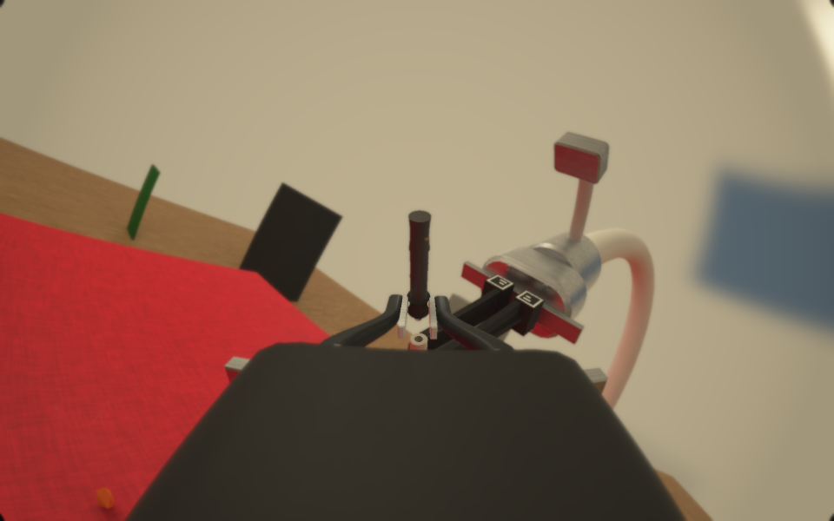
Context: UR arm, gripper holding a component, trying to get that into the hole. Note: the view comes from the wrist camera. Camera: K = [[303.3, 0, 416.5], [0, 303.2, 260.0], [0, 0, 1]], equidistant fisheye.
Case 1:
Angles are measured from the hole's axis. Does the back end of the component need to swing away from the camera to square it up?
Yes
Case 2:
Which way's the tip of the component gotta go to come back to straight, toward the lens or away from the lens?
Toward
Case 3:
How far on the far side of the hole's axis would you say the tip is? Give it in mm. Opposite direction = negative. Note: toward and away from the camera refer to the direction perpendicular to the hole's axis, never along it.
3.6
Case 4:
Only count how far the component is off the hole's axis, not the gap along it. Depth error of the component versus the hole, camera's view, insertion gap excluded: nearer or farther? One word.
farther
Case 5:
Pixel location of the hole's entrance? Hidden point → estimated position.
(418, 339)
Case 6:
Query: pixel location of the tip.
(418, 318)
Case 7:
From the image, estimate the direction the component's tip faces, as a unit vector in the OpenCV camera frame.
[-0.01, 0.77, 0.64]
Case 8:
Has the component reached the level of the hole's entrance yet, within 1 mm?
no
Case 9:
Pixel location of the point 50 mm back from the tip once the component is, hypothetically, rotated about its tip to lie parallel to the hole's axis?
(421, 224)
